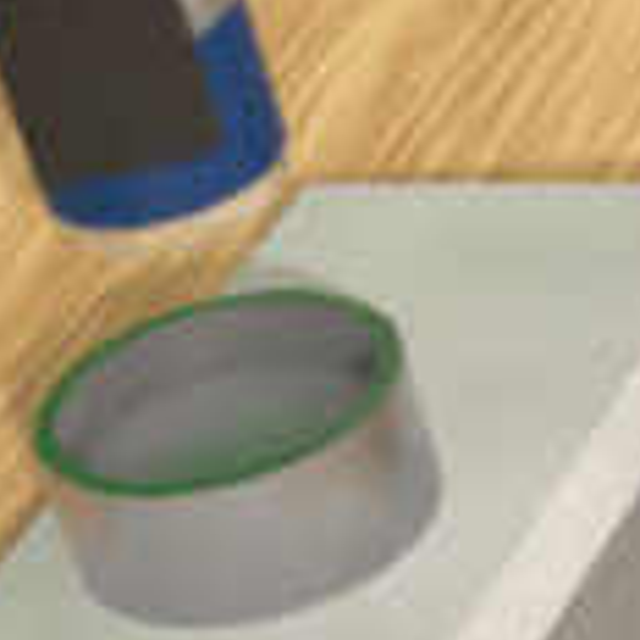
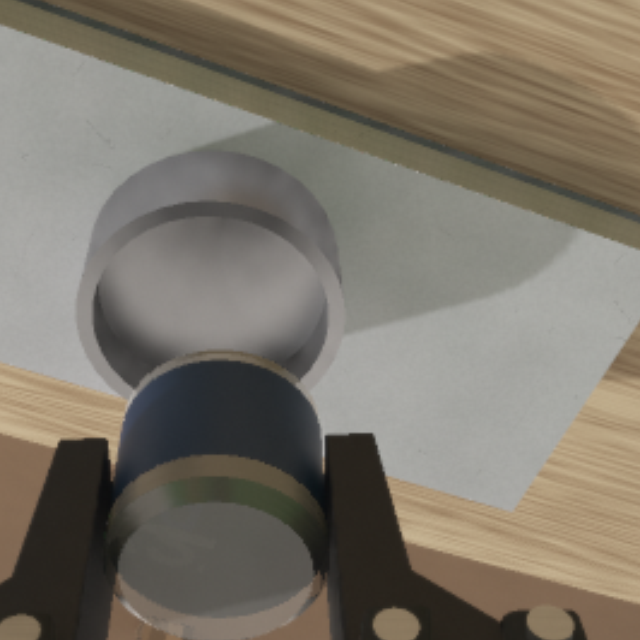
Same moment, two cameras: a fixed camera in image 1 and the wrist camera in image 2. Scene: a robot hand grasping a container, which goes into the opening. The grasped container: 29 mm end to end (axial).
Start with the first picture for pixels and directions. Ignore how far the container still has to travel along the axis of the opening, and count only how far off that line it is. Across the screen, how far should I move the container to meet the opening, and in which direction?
2.1 mm to the left

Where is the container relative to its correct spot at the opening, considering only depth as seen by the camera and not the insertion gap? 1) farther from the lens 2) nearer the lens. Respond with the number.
1
